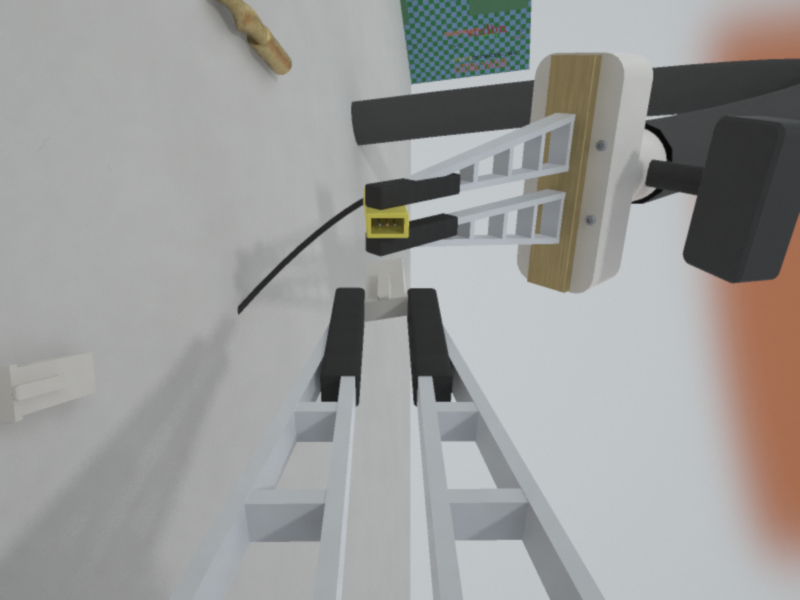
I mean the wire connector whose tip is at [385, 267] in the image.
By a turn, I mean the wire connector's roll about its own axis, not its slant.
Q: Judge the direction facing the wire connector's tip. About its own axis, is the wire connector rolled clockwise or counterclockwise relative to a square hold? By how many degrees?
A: 10 degrees clockwise
